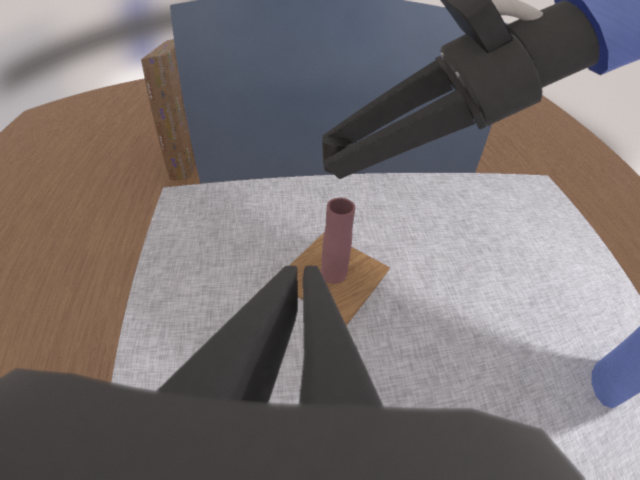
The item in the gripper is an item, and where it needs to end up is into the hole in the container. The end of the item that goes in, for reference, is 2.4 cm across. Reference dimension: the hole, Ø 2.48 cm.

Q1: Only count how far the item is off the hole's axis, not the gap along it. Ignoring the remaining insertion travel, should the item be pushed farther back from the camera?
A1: Yes.
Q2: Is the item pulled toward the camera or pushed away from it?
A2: pulled
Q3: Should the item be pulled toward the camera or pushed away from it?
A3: pushed
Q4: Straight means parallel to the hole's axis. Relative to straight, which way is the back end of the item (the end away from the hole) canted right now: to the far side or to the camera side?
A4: Far side
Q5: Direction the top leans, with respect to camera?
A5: Away from the camera.
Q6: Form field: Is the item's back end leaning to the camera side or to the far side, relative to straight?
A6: The back end leans 10° to the far side.
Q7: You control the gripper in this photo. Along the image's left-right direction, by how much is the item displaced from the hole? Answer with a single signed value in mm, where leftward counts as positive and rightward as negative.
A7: +8 mm
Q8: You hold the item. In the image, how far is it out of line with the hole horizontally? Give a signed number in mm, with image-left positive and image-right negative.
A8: +8 mm
